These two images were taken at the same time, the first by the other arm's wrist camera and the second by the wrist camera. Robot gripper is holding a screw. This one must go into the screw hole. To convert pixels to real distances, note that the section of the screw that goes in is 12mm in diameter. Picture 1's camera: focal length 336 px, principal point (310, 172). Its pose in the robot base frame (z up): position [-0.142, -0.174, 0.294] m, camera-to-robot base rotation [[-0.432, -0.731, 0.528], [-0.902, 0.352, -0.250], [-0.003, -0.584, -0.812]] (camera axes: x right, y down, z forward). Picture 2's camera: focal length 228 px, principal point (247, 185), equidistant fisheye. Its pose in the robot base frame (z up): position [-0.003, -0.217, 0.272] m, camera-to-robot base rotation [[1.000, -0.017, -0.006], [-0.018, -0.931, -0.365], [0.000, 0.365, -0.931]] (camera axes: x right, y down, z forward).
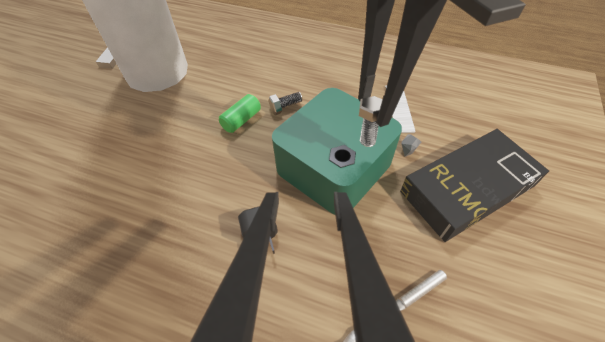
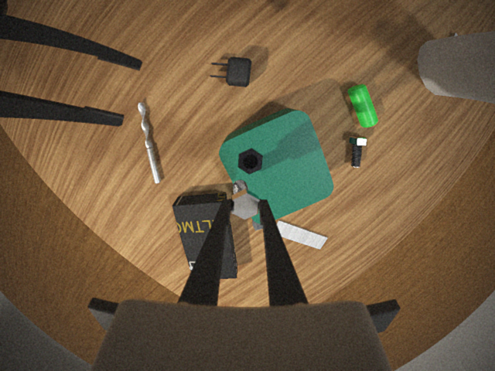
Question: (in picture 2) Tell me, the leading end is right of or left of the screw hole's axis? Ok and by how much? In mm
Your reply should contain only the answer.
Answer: Left, 8 mm
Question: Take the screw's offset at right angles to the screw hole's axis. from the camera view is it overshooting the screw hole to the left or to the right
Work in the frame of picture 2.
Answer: to the left
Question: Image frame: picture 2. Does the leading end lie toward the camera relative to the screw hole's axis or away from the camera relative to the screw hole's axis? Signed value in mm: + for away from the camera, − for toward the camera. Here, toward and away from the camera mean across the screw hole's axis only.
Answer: 16
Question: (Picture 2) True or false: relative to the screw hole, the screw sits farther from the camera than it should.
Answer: True
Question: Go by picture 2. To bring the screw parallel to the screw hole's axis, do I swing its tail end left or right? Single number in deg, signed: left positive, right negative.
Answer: 9
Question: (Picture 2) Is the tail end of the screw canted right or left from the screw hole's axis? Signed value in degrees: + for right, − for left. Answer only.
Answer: 9
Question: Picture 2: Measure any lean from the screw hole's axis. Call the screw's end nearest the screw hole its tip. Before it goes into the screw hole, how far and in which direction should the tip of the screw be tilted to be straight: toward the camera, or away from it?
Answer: 4° away from the camera
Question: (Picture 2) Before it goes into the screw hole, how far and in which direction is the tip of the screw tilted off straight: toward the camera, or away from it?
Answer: 4° toward the camera
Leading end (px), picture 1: (367, 142)
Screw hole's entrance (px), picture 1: (342, 155)
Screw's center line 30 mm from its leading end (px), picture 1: (373, 108)
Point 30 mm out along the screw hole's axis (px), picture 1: (345, 130)
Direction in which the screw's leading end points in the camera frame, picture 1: [-0.01, 0.71, 0.70]
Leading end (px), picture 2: (239, 186)
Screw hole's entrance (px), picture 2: (250, 161)
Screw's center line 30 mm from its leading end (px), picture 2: (245, 204)
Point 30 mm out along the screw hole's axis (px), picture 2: (250, 172)
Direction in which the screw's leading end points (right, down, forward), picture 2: [-0.15, -0.43, 0.89]
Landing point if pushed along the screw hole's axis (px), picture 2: (240, 178)
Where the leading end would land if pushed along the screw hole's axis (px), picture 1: (364, 157)
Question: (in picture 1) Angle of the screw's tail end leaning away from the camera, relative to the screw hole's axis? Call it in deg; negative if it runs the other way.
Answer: 10
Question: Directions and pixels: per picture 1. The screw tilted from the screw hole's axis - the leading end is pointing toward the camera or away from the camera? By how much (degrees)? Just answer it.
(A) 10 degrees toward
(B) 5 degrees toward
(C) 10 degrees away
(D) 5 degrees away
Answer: A
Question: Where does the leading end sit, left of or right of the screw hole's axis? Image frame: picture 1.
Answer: Right
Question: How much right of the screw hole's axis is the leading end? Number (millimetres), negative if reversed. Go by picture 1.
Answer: 18
